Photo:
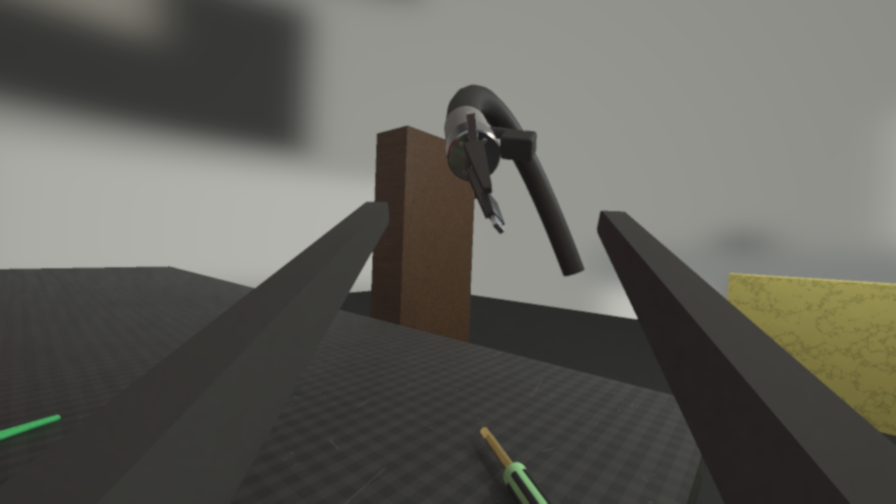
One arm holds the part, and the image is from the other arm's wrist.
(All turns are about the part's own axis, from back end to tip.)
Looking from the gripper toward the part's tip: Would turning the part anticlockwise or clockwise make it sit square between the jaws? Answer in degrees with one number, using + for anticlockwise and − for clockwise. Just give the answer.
31
